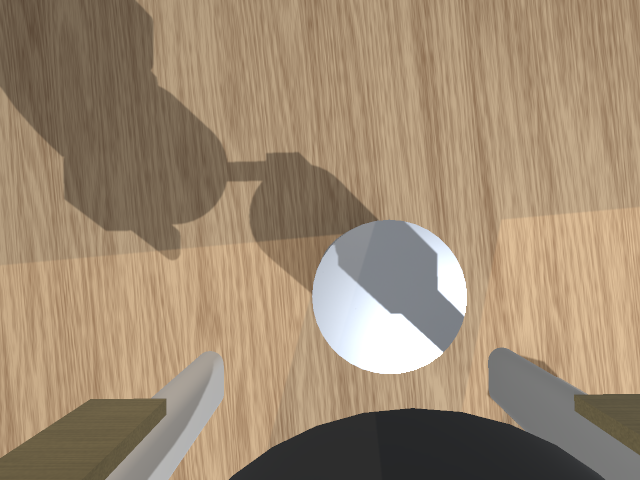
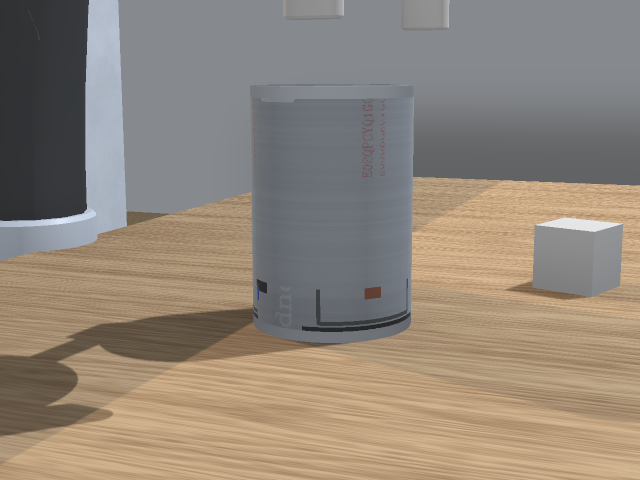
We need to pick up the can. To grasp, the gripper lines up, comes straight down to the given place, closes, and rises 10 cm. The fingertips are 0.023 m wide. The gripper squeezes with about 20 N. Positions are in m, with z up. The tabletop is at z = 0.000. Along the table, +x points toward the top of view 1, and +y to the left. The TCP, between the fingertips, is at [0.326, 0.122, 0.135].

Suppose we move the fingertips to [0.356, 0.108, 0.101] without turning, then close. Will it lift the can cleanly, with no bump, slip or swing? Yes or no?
Yes

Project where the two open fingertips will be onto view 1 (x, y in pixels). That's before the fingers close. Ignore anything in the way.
[268, 295] and [486, 292]

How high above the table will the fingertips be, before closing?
0.101 m
